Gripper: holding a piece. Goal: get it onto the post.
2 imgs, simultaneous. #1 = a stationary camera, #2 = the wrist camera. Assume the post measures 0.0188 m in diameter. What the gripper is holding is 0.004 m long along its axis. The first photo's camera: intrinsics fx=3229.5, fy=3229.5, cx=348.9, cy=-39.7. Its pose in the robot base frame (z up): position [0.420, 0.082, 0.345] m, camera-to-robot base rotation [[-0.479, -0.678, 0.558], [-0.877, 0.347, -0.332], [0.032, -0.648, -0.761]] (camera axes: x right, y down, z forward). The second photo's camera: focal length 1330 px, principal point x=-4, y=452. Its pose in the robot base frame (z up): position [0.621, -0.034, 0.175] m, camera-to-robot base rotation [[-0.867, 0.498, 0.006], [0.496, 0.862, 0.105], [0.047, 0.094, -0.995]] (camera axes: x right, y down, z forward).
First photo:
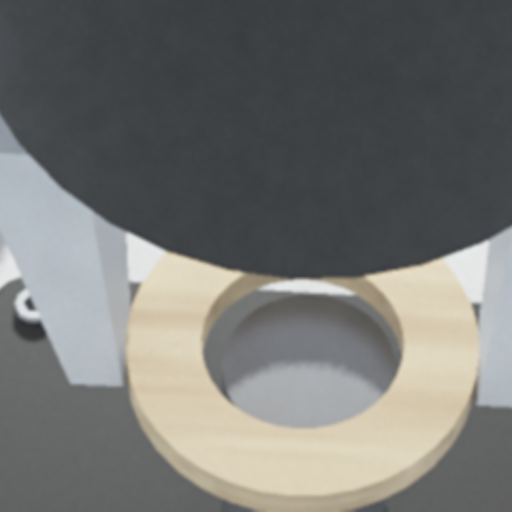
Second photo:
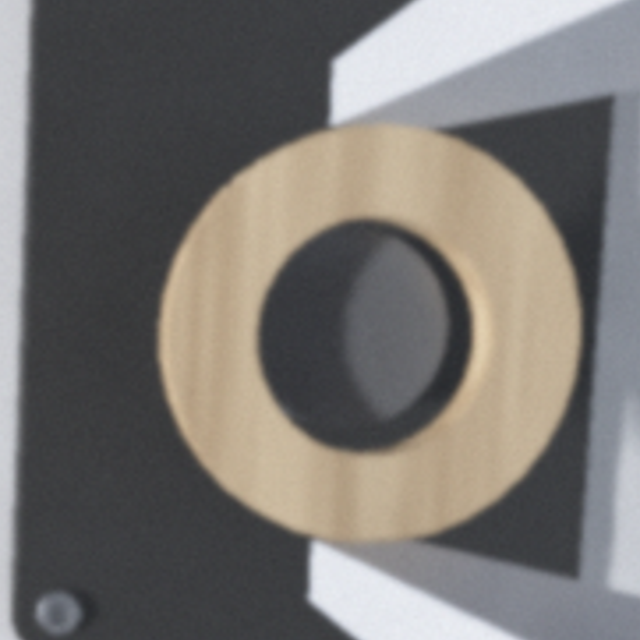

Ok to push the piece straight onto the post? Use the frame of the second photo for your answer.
Yes. It's lined up and straight, so slide it straight on.
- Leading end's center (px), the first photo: x=301, y=363
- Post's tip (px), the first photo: x=309, y=366
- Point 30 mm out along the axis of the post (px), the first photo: x=315, y=202
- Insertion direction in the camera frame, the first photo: [-0.03, 0.65, 0.76]
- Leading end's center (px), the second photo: x=360, y=336
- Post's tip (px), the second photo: x=349, y=328
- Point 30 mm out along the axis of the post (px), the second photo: x=478, y=328
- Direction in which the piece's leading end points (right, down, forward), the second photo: [-0.05, -0.10, 0.99]
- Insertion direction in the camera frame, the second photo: [-0.05, -0.09, 0.99]
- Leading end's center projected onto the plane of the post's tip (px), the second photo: x=355, y=336
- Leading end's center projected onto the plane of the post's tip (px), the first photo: x=301, y=371
